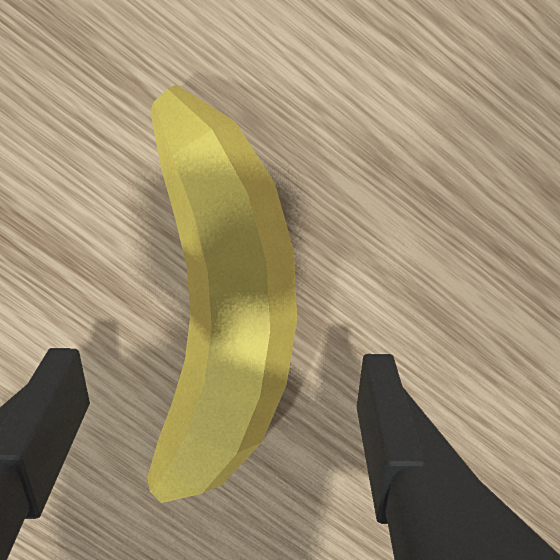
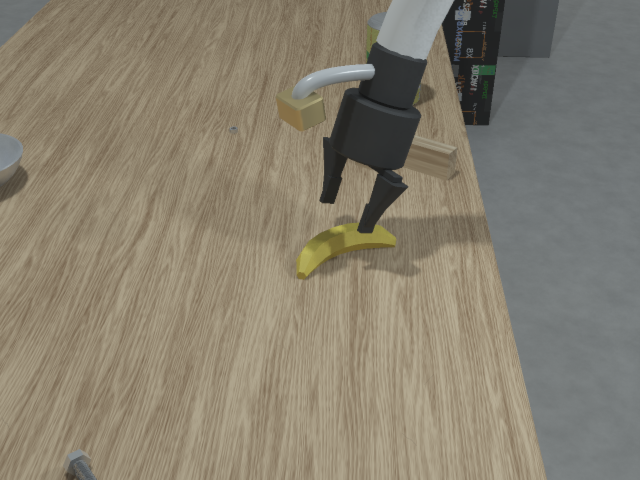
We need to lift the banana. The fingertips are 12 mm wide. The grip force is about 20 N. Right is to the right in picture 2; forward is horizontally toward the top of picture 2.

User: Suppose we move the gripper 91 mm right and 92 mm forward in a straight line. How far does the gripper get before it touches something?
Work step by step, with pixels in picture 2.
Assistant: Path of the gripper's tip: (345, 216) to (429, 170)
Height above the table: 38 mm to 38 mm
Nothing is in the way.
Answer: All the way
